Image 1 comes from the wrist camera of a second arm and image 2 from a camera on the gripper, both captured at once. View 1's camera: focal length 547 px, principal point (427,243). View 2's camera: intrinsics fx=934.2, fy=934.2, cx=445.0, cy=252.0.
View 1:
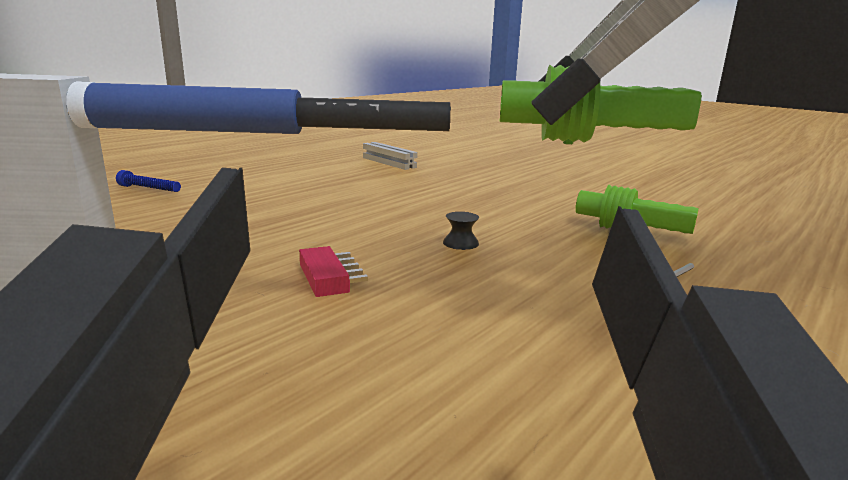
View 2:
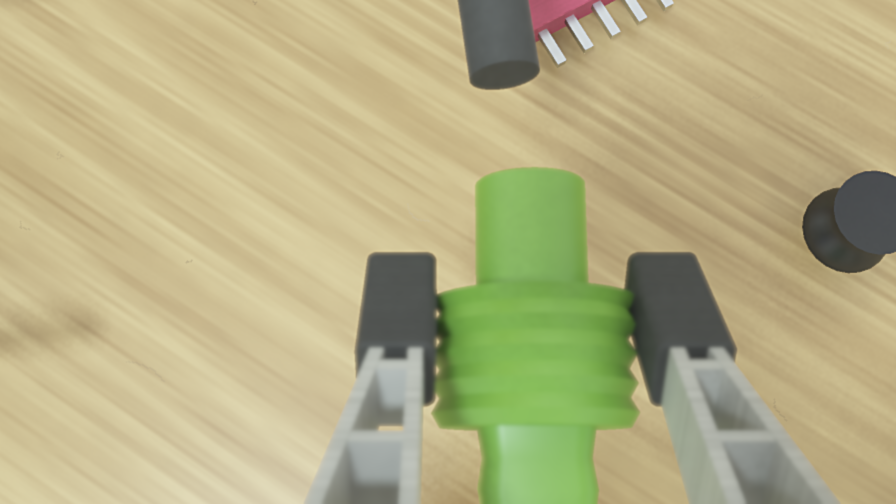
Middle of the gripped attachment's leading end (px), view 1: (501,101)
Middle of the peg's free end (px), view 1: (449,116)
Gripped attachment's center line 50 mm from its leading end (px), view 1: (631,106)
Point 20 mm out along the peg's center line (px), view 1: (499,118)
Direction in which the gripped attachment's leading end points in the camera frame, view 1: [-0.99, -0.07, 0.10]
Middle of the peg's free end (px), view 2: (504,75)
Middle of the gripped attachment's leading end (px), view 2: (529,183)
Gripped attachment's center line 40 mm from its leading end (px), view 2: (535,461)
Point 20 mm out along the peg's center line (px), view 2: (523,196)
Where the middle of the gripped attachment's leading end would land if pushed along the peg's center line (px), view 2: (509,57)
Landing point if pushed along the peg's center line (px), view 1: (450,99)

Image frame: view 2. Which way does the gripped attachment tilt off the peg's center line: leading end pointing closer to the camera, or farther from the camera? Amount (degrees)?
Farther, 1 degree

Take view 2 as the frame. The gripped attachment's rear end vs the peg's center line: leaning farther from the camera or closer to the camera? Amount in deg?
Closer, 1 degree

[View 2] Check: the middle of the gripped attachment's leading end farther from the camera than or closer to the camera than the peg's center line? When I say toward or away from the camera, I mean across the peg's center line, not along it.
Closer

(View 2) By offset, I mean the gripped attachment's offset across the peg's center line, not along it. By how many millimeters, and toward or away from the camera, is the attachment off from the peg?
6.5 mm toward the camera.

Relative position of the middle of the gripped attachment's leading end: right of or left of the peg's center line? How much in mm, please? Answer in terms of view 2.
Right, 1.2 mm

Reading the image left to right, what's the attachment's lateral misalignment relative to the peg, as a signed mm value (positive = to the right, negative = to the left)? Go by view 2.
+1.2 mm

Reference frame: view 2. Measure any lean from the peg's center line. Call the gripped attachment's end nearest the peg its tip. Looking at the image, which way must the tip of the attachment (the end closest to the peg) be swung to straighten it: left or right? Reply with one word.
left

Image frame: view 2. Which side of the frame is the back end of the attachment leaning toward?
Left
